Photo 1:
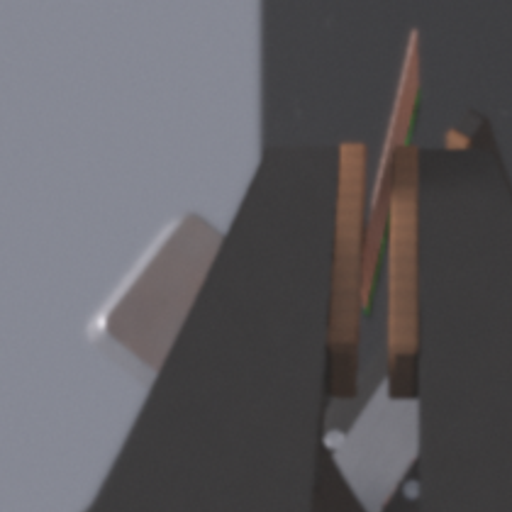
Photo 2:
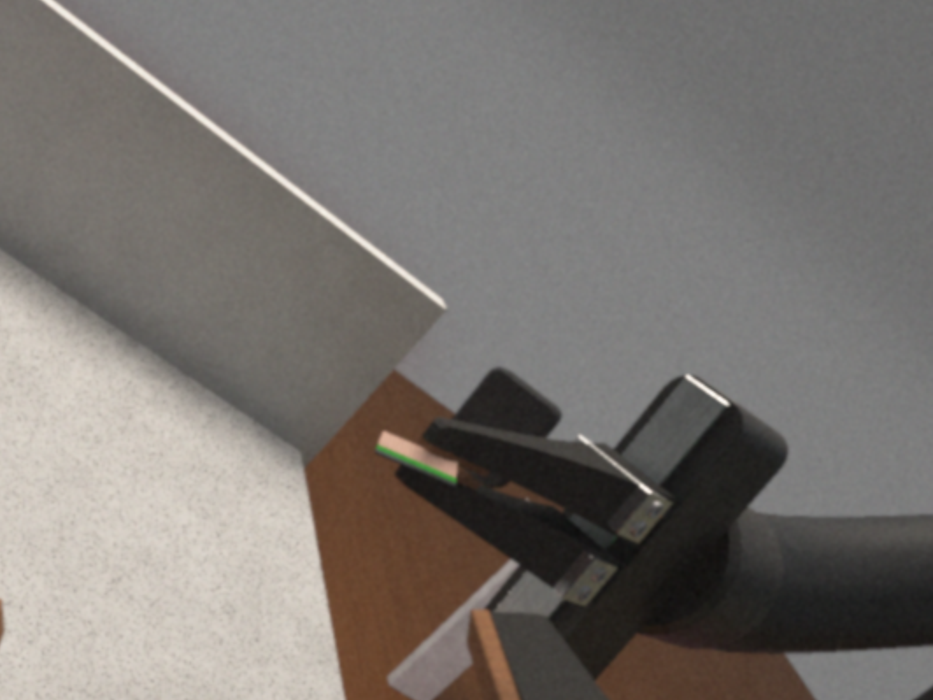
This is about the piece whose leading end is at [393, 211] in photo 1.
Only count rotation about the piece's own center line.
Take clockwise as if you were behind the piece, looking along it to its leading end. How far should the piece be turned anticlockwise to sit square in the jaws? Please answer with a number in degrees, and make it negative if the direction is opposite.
12

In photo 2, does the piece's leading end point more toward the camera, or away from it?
Toward
